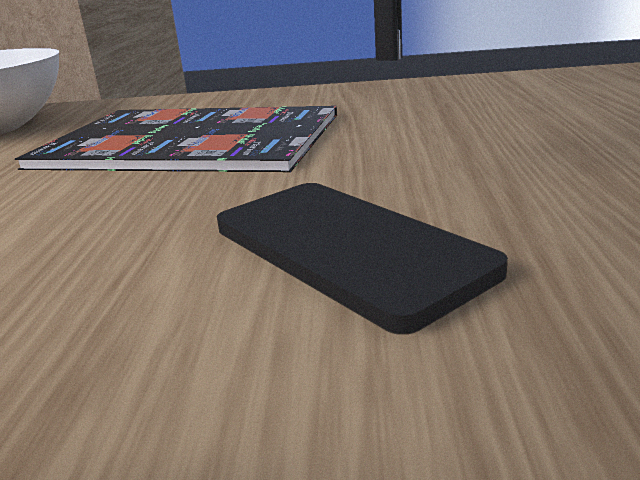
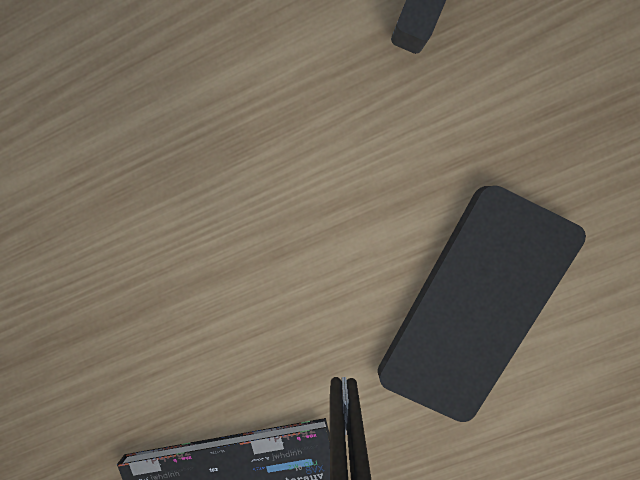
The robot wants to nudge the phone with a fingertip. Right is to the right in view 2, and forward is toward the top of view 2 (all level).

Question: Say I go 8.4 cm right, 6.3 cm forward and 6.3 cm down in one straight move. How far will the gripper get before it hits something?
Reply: All the way
